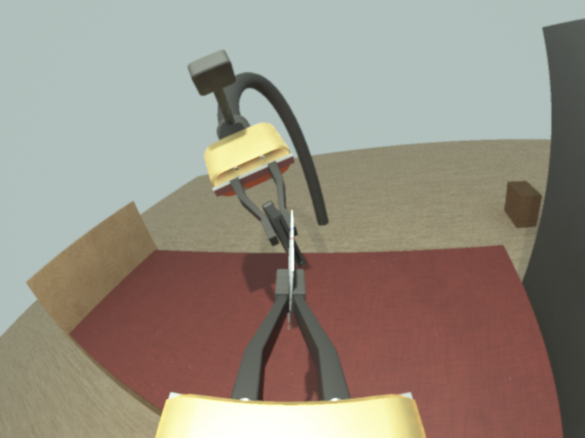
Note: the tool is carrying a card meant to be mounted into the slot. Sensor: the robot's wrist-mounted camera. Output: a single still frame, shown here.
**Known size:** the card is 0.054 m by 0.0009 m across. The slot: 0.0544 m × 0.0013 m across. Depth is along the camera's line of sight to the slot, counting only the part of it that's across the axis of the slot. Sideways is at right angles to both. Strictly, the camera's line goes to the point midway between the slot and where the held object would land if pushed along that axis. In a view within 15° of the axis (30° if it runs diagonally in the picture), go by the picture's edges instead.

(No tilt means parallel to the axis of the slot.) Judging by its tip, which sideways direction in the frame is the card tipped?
Right
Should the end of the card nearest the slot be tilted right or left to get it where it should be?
left
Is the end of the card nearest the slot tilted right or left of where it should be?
right
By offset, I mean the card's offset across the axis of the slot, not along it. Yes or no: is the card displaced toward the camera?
Yes
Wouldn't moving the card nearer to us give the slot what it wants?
No
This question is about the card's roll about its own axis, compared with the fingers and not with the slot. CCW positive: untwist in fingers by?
+3°
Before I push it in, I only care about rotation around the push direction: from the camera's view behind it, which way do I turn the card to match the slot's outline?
Counterclockwise
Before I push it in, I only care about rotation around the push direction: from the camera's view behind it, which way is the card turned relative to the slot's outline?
Clockwise
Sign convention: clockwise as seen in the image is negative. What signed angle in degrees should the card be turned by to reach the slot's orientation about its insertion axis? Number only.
26
